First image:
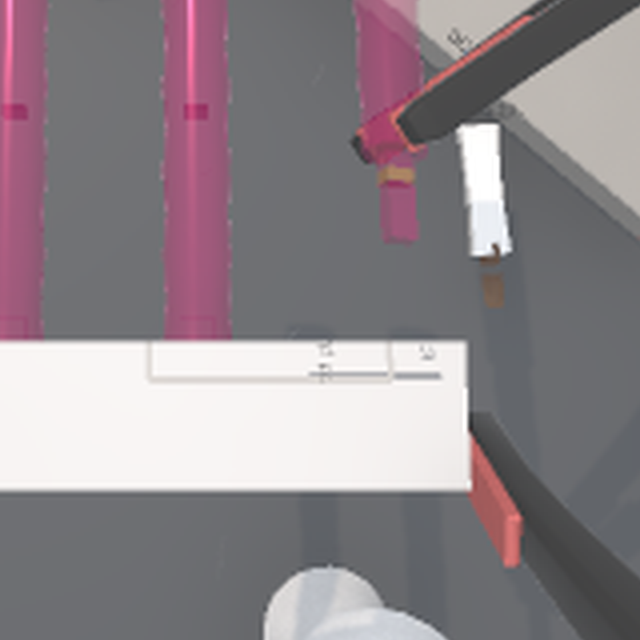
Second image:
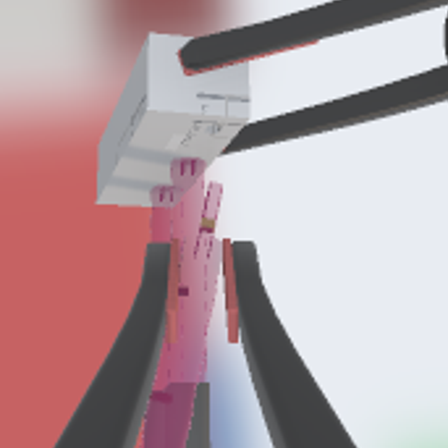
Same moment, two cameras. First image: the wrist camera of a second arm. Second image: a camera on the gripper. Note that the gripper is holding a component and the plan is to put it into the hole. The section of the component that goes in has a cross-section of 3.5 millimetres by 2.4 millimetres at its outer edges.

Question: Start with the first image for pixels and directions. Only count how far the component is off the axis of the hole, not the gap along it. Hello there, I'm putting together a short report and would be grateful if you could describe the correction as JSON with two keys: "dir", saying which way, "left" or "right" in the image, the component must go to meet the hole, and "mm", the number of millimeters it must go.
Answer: {"dir": "left", "mm": 2.0}
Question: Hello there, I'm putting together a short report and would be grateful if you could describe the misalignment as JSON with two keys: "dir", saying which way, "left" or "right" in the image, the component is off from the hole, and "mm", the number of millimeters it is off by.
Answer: {"dir": "right", "mm": 2.0}
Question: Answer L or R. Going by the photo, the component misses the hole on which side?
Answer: R
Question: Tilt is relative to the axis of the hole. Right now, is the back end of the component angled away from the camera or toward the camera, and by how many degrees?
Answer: Away from the camera, 13 degrees
